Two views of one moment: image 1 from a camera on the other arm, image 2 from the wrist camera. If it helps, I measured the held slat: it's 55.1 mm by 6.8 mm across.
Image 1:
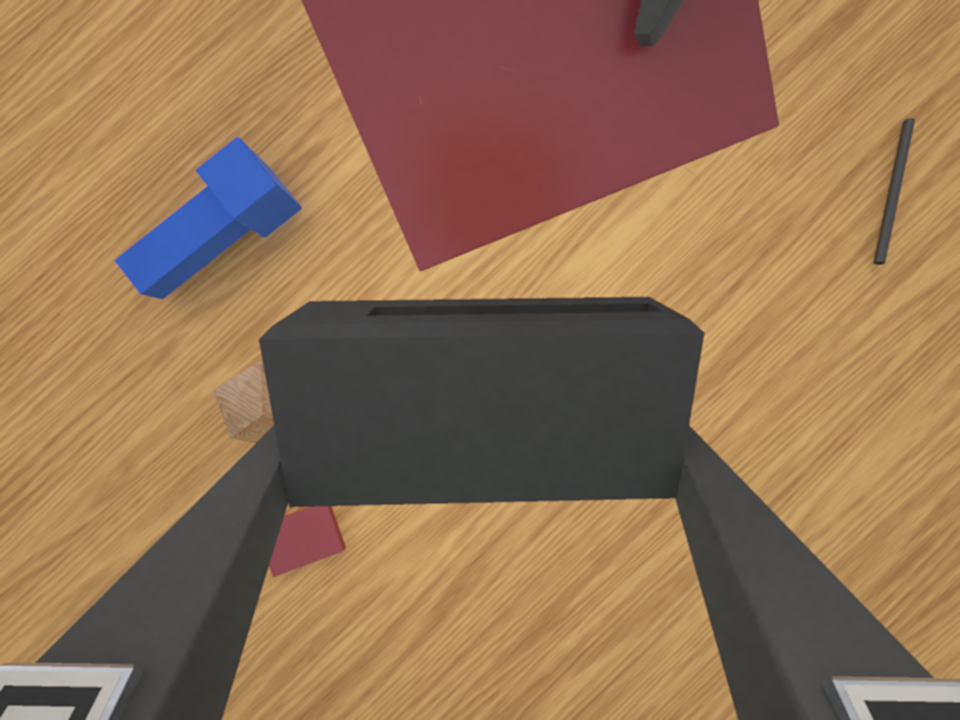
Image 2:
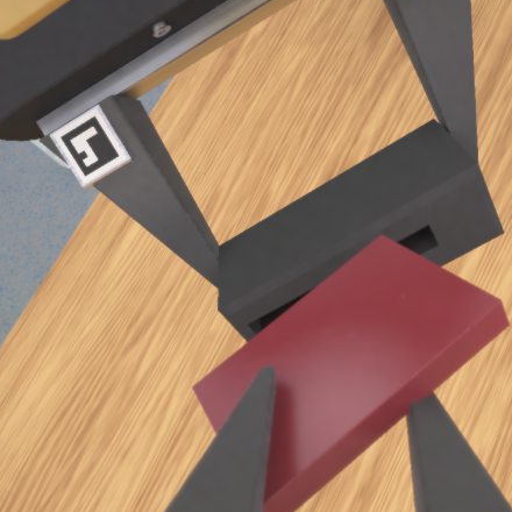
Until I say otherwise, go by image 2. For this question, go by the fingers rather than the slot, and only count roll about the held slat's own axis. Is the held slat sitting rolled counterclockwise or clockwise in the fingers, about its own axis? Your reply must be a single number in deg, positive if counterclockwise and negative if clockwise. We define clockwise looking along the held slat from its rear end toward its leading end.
29
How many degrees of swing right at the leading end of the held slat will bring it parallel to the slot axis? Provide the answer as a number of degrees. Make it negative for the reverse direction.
21
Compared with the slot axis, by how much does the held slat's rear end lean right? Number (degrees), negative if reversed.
21
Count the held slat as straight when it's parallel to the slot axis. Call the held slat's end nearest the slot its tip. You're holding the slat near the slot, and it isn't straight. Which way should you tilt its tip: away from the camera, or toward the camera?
toward
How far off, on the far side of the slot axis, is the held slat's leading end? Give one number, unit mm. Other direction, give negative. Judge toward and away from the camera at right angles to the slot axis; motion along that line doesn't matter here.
-8
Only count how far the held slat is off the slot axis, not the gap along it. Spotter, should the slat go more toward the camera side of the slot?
No
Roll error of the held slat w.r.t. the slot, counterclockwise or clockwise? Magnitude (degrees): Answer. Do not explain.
Clockwise, 3 degrees
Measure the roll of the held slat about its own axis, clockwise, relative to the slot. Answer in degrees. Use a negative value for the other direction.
3
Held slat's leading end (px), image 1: [584, 203]
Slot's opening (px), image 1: [514, 309]
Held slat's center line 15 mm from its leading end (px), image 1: [553, 102]
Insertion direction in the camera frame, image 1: [0.01, 0.94, 0.34]
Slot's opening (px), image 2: [340, 285]
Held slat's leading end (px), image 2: [296, 318]
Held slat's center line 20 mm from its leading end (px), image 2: [338, 360]
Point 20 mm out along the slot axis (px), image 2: [355, 332]
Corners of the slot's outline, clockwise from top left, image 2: [247, 324], [429, 224], [438, 244], [261, 340]
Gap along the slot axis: 19 mm
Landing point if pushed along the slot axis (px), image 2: [288, 272]
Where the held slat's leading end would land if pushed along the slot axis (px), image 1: [576, 324]
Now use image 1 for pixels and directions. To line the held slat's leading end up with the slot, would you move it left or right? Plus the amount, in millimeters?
Left, 11 mm
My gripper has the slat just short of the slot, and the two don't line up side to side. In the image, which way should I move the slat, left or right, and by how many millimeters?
Left, 11 mm
